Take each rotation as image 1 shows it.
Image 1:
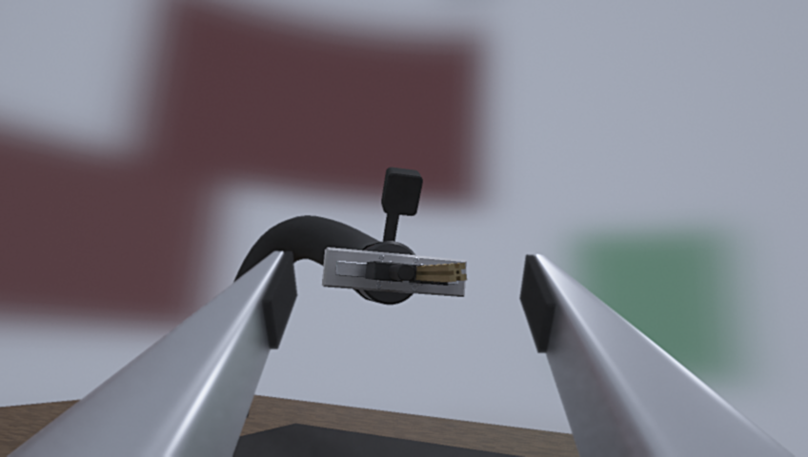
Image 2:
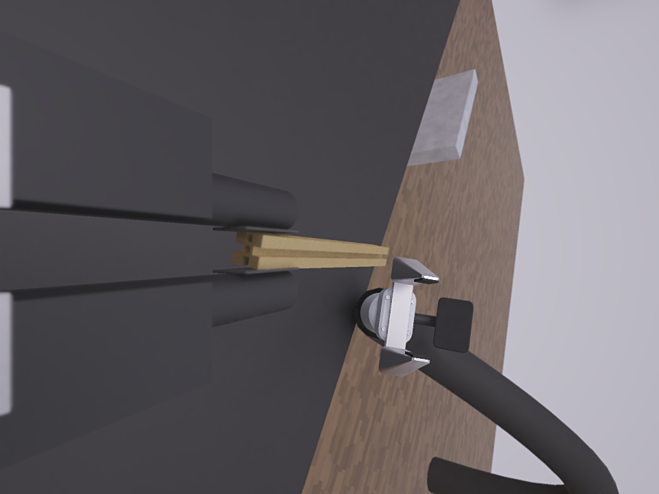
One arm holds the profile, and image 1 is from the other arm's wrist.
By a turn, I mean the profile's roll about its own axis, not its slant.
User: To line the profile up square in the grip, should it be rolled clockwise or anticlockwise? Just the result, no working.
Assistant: clockwise
